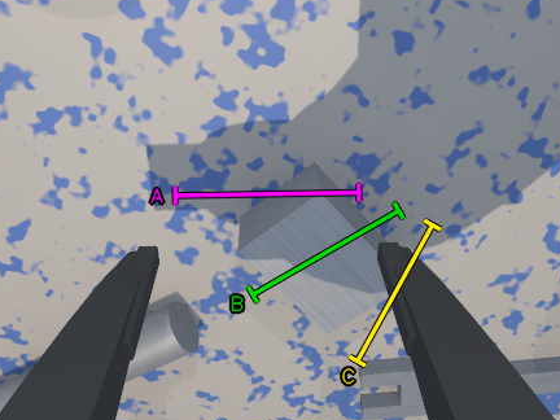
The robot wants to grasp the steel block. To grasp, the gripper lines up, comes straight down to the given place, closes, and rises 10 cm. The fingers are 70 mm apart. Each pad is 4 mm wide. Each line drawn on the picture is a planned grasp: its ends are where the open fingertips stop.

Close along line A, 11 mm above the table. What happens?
A finger catches its edge, and pushes it aside.
